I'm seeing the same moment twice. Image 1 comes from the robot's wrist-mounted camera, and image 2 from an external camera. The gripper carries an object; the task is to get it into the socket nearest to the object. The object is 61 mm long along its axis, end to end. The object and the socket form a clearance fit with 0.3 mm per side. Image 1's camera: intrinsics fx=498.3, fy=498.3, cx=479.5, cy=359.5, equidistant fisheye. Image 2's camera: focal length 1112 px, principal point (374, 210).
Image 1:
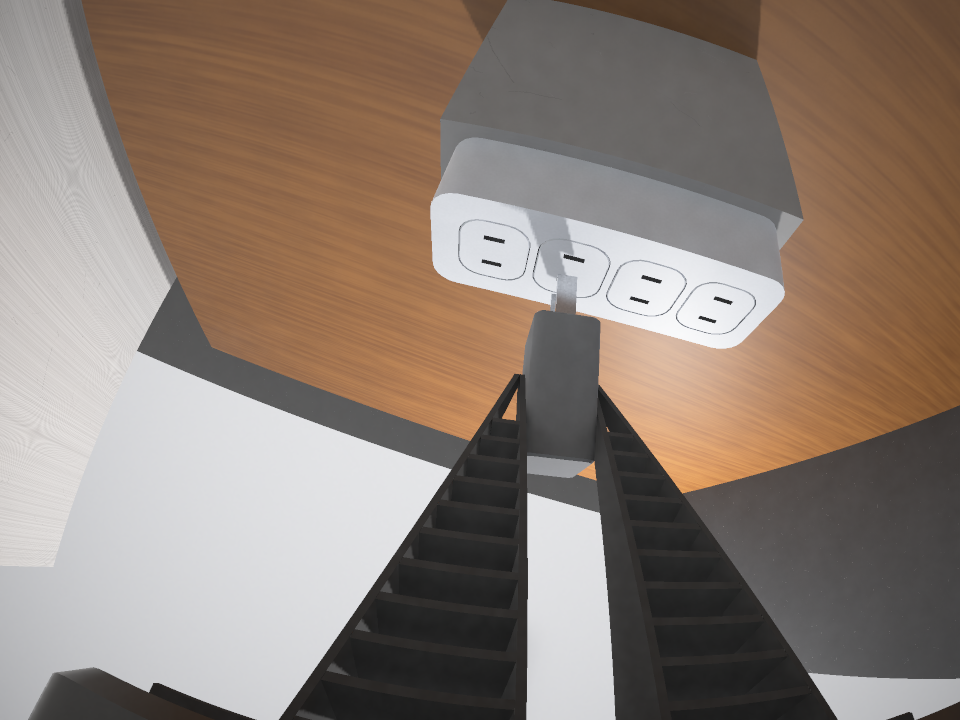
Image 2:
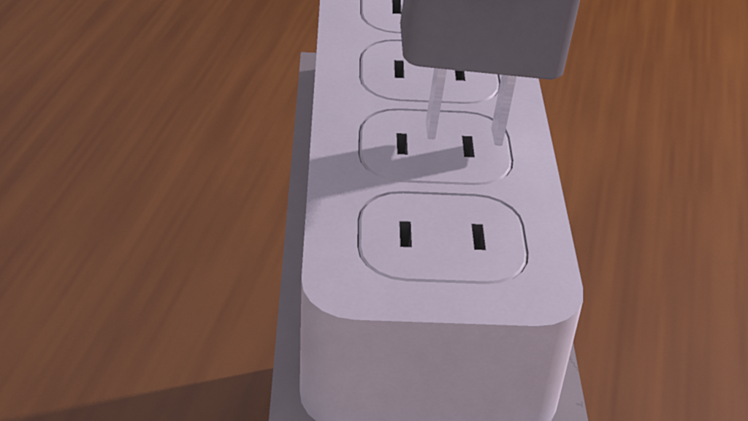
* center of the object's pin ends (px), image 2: (463, 135)
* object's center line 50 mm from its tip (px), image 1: (553, 431)
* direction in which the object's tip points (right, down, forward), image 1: [0.13, -0.92, 0.38]
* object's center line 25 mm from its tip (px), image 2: (485, 12)
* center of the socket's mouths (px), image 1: (570, 270)
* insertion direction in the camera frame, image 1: [0.24, -0.87, 0.43]
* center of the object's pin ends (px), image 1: (563, 285)
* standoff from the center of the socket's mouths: 3.1 mm
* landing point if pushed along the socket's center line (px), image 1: (565, 278)
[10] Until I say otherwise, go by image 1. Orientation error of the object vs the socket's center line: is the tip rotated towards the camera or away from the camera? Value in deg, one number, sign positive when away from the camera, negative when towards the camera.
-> -4.2
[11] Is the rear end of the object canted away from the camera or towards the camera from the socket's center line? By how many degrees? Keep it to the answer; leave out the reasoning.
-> away, 4.2°
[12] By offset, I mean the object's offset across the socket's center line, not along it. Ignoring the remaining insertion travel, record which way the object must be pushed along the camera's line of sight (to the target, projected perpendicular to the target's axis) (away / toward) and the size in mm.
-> Toward, 5.0 mm
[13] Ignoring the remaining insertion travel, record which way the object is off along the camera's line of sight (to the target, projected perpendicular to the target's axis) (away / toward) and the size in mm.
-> Away, 5.0 mm
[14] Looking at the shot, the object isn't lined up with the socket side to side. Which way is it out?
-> Left
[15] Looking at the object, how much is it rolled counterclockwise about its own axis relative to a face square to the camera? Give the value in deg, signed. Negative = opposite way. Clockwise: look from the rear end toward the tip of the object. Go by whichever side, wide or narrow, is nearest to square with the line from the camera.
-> -8.9
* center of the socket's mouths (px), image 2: (435, 145)
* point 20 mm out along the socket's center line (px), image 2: (445, 55)
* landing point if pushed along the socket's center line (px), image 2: (461, 148)
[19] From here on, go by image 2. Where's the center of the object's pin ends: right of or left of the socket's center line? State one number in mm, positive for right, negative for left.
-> +5.1
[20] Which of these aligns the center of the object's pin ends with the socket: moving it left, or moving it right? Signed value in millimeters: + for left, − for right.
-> +5.1
